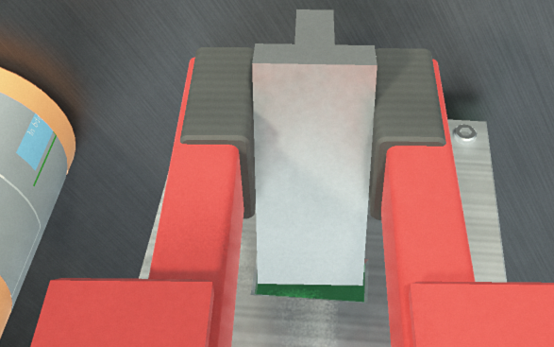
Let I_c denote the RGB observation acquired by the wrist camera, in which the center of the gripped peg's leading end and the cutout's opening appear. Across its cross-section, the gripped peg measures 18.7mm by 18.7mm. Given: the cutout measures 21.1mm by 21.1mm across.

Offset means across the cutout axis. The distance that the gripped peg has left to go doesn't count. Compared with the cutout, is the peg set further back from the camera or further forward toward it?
Further forward

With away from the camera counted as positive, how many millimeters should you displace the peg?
5.1 mm

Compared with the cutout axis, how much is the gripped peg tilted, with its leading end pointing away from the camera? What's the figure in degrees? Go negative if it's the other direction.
-12

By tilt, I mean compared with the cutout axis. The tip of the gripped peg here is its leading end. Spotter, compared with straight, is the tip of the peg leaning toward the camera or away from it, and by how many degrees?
Toward the camera, 12°

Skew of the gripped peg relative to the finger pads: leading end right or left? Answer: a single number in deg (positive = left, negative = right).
1

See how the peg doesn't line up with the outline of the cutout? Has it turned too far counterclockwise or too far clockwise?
counterclockwise

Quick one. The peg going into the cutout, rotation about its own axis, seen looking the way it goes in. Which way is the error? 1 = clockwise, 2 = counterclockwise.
2

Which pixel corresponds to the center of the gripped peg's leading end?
[310, 247]

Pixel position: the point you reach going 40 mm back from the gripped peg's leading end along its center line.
[314, 63]

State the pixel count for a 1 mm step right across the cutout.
5.0

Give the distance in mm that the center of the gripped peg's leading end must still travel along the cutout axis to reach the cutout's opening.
8.0 mm

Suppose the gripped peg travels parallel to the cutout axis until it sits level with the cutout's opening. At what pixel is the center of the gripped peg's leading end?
[310, 271]

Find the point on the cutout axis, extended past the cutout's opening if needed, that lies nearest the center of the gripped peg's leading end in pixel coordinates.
[313, 225]
